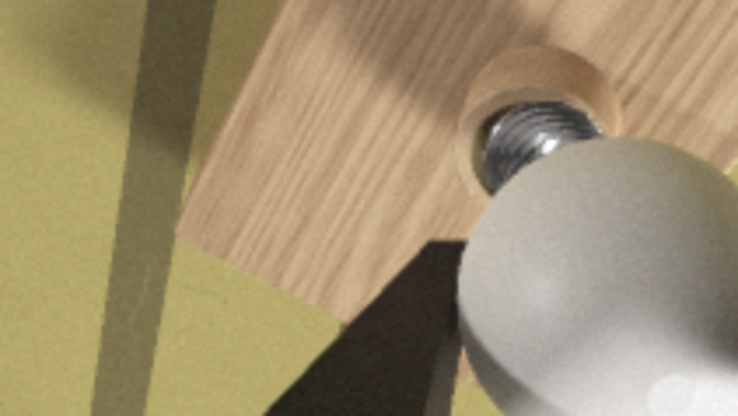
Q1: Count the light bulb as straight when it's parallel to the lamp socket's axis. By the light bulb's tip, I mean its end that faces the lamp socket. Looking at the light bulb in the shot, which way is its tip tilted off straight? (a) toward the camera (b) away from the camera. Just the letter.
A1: b

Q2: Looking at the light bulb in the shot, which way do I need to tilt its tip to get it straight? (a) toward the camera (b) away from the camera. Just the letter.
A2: a

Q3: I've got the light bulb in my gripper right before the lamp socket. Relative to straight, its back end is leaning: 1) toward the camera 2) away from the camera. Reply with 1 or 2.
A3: 1

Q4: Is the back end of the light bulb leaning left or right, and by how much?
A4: Right, 18.3°

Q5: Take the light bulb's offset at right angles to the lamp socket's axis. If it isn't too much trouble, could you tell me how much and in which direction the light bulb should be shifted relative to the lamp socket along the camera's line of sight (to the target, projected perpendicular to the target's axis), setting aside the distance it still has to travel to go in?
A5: 3.6 mm away from the camera

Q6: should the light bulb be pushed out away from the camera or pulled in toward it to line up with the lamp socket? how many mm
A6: pushed out away from the camera, 3.6 mm

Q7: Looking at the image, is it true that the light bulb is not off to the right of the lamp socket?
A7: No

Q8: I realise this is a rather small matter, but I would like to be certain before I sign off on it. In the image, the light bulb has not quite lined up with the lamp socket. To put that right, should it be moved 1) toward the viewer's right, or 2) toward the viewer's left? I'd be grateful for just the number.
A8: 2

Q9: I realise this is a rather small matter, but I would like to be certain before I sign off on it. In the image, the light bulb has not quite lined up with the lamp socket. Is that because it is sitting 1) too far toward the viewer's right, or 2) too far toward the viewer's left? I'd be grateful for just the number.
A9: 1
